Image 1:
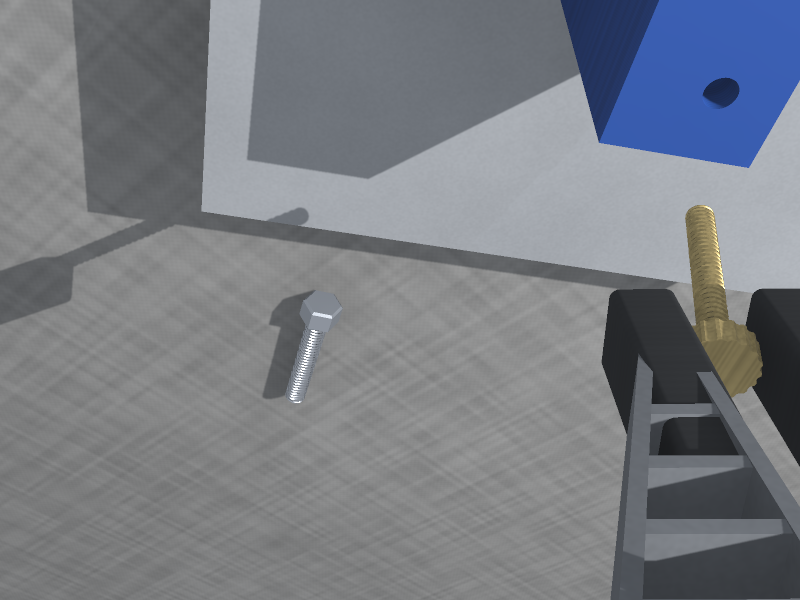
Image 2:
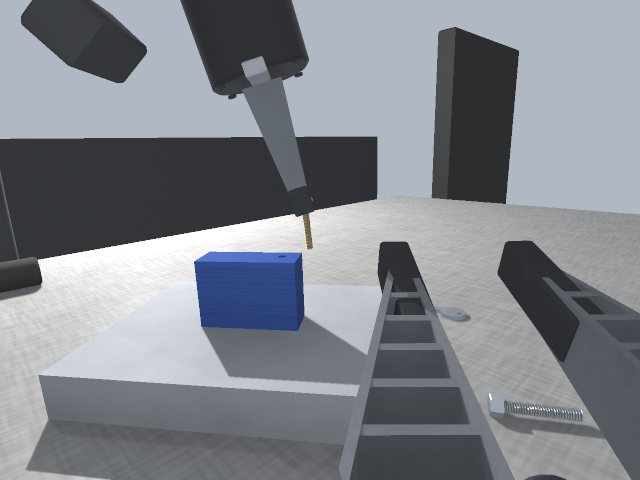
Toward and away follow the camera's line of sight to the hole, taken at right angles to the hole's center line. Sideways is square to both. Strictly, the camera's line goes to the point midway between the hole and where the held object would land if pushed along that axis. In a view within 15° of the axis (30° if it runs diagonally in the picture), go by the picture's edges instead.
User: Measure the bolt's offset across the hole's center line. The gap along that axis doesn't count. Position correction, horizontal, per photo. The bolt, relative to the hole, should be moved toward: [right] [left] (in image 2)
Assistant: Left
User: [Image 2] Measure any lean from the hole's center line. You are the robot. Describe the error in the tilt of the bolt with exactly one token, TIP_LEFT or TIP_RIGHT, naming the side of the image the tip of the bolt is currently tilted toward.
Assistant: TIP_RIGHT
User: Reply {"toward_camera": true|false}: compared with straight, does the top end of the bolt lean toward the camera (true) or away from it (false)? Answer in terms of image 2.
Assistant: {"toward_camera": true}
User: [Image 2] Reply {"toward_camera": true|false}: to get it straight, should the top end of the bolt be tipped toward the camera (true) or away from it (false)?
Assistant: {"toward_camera": false}
